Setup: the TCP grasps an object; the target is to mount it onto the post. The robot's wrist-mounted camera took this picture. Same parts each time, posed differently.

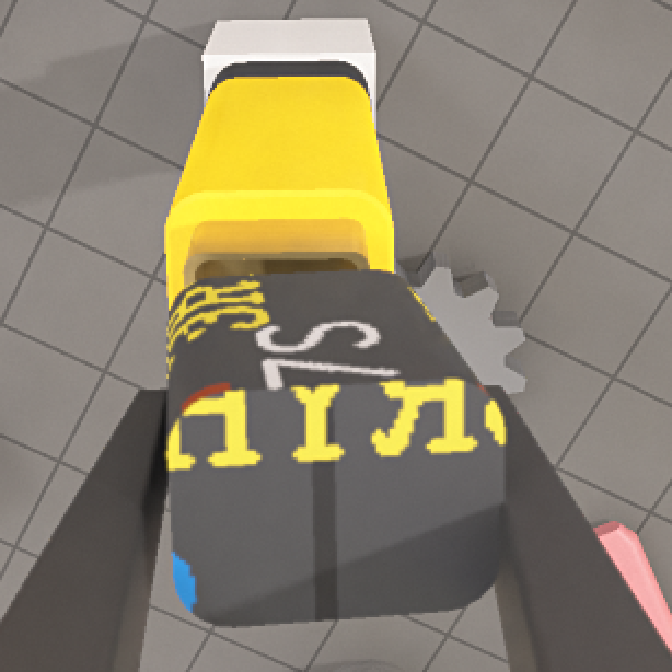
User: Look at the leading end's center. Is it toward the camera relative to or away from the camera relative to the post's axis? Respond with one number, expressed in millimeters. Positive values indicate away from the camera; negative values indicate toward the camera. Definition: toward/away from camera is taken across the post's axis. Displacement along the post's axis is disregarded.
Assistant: 0.8
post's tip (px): (277, 311)

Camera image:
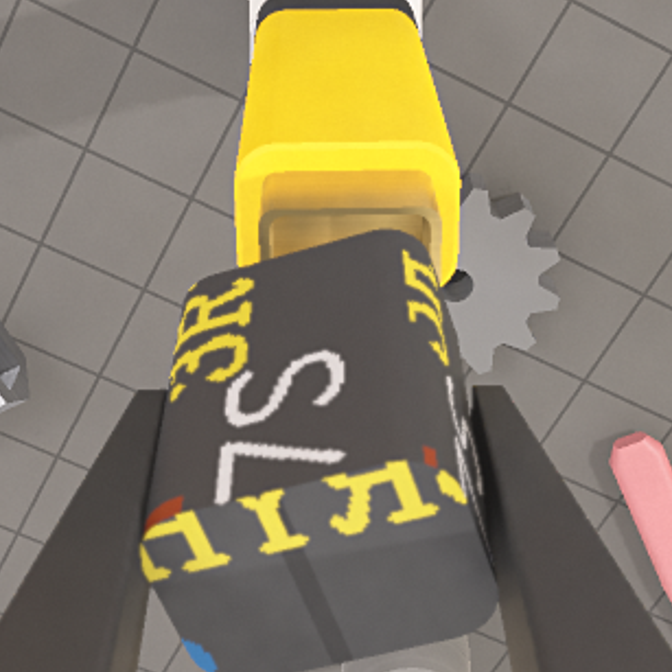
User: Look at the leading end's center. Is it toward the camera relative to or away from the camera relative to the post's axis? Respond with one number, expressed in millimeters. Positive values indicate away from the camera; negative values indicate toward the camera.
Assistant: -0.6
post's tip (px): (350, 264)

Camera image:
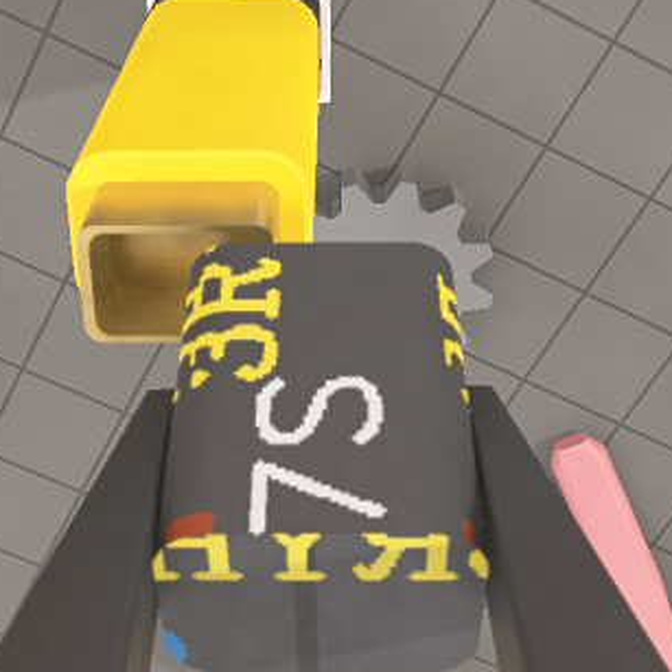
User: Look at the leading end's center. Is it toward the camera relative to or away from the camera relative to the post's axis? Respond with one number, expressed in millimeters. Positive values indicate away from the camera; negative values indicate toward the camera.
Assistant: -1.9
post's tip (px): (177, 285)

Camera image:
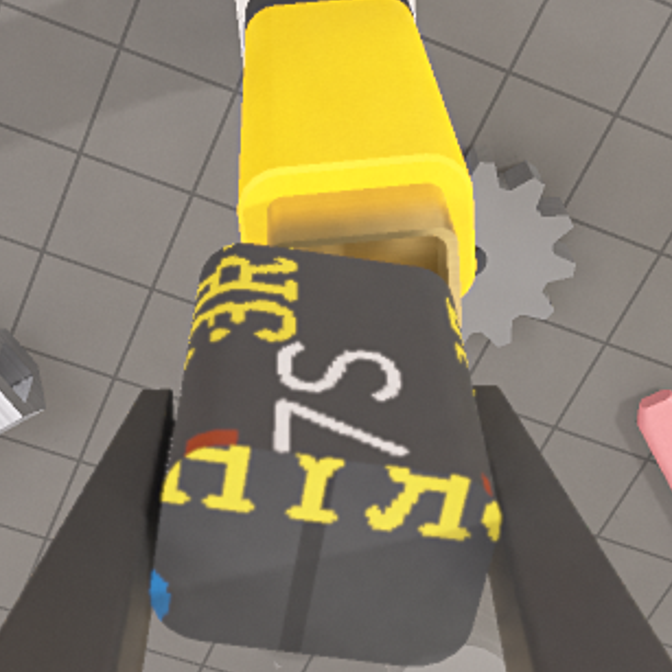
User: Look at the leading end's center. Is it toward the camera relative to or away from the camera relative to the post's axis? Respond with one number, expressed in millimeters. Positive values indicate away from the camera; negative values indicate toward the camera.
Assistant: -0.6
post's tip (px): (365, 291)

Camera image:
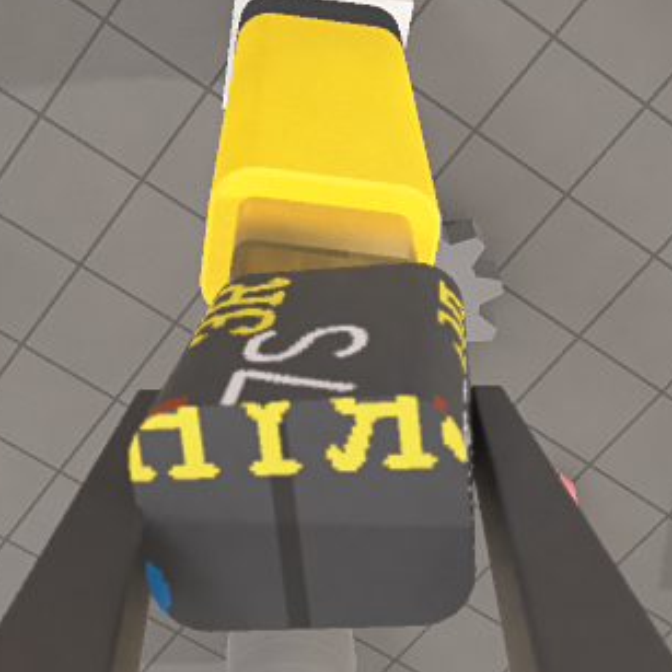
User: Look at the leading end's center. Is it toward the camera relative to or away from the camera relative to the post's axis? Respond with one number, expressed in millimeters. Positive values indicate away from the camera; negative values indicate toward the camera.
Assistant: 0.4
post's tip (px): (319, 305)

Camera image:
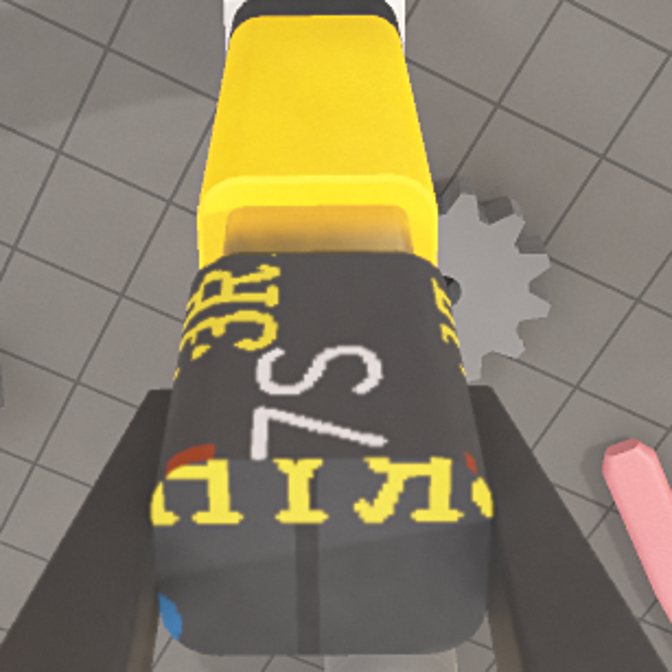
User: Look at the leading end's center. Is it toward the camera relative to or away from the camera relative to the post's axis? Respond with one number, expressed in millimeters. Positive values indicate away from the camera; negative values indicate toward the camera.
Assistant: 0.0
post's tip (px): (318, 309)

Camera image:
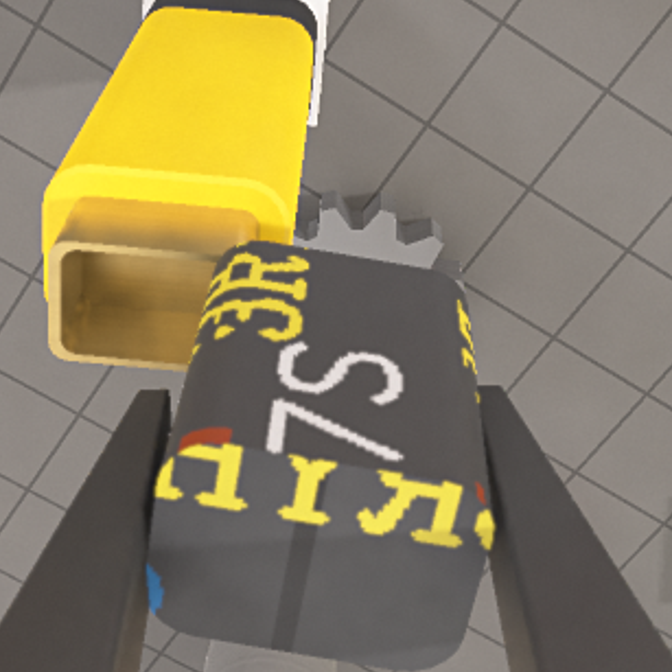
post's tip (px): (147, 309)

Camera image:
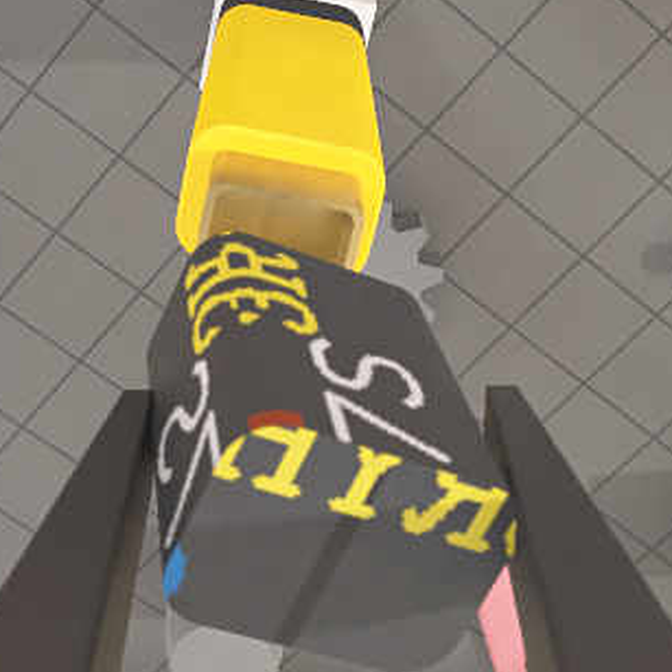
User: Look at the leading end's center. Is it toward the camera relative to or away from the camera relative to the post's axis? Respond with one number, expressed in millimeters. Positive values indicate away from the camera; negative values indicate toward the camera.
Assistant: -5.2
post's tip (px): (278, 243)
